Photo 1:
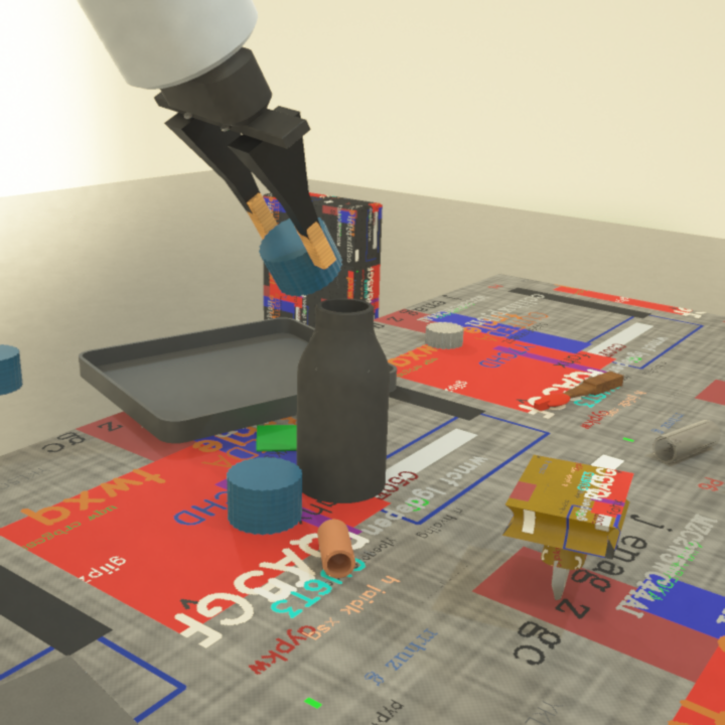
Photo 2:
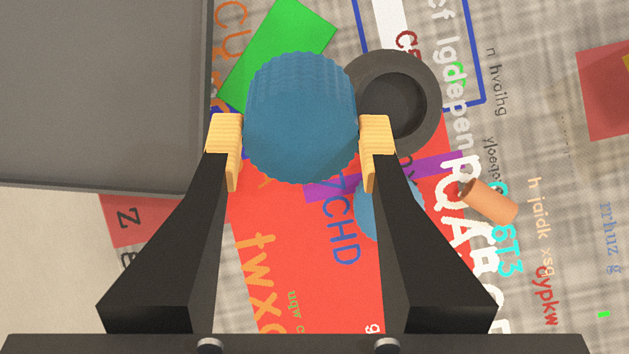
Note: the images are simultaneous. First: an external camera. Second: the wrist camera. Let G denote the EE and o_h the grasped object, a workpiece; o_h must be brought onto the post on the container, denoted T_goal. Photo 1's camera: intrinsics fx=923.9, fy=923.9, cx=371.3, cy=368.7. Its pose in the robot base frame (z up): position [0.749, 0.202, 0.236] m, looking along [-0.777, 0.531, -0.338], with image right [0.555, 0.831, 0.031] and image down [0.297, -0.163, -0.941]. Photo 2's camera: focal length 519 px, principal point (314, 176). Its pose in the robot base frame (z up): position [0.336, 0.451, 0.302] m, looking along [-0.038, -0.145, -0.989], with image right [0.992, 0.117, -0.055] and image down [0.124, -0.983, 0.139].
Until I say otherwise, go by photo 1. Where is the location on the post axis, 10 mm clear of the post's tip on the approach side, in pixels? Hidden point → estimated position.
(345, 287)
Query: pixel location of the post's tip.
(345, 305)
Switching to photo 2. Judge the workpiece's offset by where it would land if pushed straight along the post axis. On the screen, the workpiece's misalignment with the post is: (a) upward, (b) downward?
(a) upward
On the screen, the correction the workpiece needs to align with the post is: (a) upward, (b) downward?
(b) downward
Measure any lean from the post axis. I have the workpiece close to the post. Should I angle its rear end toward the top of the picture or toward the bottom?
Top
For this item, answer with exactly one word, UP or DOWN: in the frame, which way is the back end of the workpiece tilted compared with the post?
DOWN
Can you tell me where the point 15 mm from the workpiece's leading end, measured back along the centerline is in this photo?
(300, 123)
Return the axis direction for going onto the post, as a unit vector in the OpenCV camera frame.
[0.05, -0.14, 0.99]
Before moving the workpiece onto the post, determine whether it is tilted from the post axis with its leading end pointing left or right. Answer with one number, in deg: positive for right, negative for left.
-4
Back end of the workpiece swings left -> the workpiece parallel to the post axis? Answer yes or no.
yes
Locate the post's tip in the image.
(393, 106)
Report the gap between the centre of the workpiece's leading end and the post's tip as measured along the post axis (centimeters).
1.05
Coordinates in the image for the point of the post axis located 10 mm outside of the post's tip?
(396, 106)
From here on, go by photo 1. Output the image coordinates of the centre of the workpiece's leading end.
(309, 272)
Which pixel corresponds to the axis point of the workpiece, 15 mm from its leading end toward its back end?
(298, 251)
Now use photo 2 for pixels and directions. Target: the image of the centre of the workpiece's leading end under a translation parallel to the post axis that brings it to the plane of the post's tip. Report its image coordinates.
(303, 99)
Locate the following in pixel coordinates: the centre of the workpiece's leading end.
(301, 99)
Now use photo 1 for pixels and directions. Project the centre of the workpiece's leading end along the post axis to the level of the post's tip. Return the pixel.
(309, 291)
